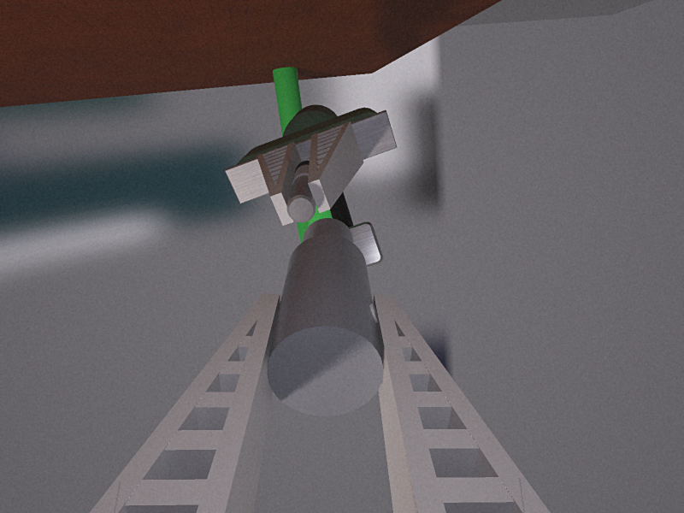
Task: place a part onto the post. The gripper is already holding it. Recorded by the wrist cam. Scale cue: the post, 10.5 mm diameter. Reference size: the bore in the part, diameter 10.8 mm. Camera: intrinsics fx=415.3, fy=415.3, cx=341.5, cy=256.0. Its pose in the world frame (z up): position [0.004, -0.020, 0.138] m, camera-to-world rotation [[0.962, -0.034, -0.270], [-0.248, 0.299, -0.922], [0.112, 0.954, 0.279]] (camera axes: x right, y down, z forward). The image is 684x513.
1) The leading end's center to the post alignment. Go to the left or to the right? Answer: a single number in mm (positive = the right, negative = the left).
-10.2

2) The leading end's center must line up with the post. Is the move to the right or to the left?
Left

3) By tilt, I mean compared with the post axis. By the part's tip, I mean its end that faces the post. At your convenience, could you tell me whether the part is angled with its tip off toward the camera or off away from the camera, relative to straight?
Toward

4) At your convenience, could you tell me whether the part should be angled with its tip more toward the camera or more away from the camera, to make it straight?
Away

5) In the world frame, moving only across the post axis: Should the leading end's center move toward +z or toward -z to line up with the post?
-z

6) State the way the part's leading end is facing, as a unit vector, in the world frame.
[-0.25, -0.95, -0.17]

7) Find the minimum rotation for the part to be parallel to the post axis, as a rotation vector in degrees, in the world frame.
[-3, 1, -1]

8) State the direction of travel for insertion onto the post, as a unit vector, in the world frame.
[-0.27, -0.95, -0.12]

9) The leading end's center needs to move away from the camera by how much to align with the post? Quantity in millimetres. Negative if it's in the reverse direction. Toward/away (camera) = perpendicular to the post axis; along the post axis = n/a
-7.0

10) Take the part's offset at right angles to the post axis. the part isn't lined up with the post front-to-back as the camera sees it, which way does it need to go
forward, toward the camera

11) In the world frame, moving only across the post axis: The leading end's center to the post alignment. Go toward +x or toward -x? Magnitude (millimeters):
8.0 mm -x

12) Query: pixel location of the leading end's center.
[328, 241]

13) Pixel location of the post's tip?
[301, 209]

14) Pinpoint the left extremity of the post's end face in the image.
[289, 208]

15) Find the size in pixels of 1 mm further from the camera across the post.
2.7

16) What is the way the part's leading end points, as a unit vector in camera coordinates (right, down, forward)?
[-0.02, -0.44, 0.90]

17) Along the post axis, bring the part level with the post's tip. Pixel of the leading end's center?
[327, 230]

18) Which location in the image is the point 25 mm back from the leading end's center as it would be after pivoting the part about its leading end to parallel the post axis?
[328, 272]

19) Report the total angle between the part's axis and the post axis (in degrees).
3
